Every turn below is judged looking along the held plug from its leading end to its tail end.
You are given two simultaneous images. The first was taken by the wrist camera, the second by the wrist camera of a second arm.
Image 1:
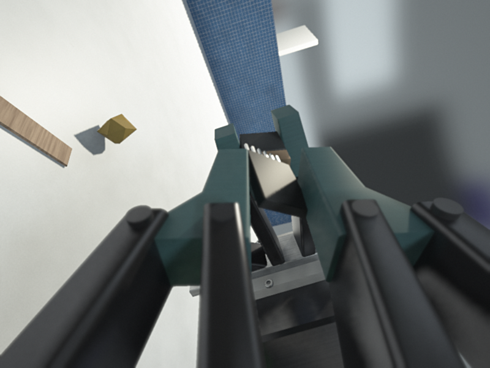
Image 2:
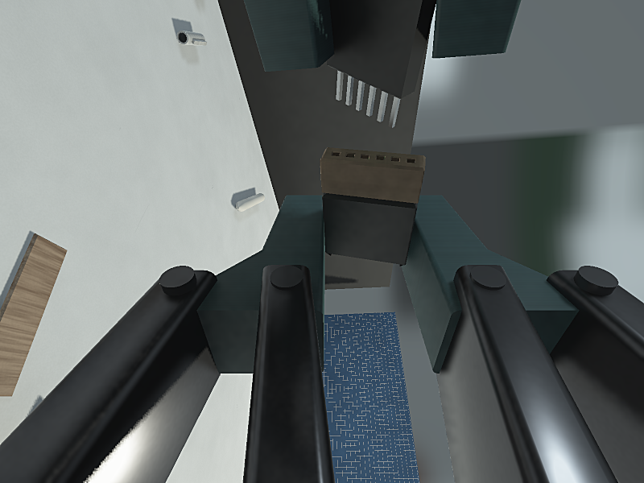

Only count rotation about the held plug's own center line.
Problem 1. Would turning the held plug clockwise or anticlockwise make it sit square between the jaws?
Clockwise
